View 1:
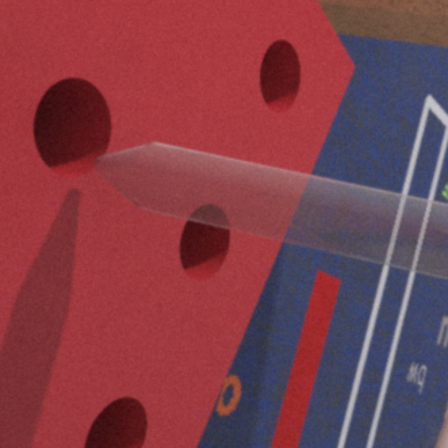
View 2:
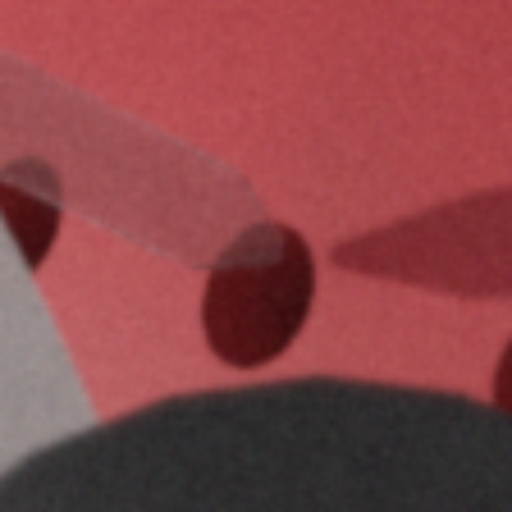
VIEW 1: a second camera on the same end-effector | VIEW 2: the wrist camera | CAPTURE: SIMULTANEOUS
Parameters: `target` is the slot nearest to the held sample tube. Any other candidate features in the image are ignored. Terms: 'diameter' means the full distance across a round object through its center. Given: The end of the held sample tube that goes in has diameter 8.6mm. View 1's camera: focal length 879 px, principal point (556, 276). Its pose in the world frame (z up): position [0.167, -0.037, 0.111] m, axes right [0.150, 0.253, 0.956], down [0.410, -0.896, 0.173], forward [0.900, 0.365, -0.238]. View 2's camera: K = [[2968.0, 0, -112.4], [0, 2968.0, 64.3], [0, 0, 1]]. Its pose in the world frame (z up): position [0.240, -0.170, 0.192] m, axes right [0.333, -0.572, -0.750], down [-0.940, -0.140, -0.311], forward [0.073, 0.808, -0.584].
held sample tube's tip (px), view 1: (100, 165)
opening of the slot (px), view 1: (74, 127)
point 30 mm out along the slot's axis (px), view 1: (285, 161)
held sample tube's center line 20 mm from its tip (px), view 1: (238, 195)
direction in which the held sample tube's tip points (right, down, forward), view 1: [-0.96, -0.21, 0.20]
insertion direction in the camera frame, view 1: [-0.96, -0.17, 0.24]
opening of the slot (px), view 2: (257, 295)
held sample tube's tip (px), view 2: (274, 249)
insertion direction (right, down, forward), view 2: [0.75, 0.31, 0.58]
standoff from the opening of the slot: 2.5 mm
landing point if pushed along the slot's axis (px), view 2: (295, 257)
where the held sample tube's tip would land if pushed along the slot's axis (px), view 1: (83, 162)

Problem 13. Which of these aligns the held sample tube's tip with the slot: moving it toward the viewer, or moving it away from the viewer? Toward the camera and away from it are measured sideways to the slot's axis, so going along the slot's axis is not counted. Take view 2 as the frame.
away

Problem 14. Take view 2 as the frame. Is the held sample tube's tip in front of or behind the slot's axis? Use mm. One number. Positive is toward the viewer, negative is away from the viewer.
2.5

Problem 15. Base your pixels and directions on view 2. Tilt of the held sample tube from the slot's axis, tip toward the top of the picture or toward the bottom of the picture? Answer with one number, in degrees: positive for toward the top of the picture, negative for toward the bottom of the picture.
-3

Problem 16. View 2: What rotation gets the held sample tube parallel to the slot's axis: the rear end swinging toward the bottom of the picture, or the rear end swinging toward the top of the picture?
down

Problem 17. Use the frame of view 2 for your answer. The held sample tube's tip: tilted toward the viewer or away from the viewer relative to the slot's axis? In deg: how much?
1° away

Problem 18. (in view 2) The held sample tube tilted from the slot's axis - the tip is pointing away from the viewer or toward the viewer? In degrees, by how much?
1° away

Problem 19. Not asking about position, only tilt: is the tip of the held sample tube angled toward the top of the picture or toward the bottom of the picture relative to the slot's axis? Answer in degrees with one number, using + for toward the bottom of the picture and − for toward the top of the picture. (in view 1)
-2

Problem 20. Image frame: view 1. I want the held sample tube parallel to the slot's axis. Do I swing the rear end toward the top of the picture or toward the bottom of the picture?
up
